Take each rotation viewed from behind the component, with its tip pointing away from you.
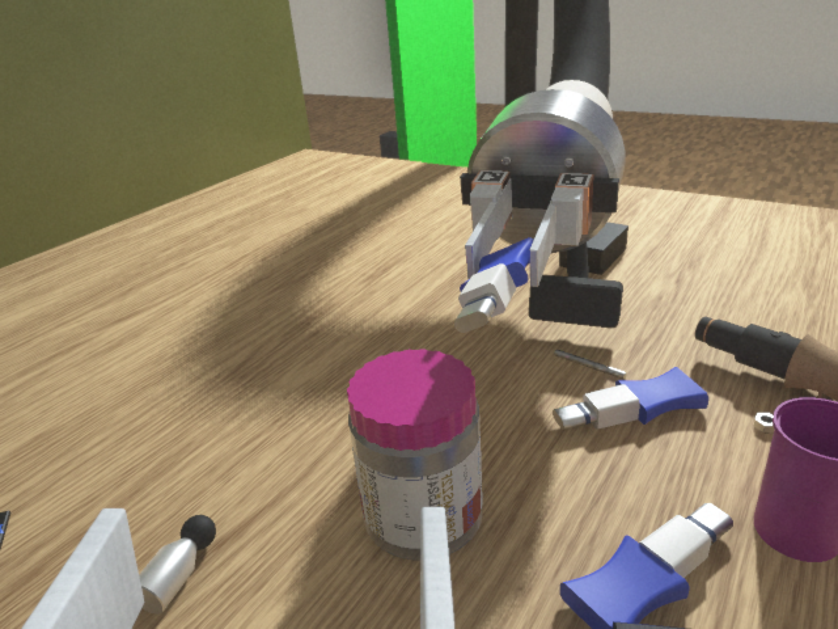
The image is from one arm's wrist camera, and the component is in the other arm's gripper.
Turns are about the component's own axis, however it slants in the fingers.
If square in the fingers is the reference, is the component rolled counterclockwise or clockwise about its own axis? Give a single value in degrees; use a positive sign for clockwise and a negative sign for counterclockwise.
26
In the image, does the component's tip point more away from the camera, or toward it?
toward
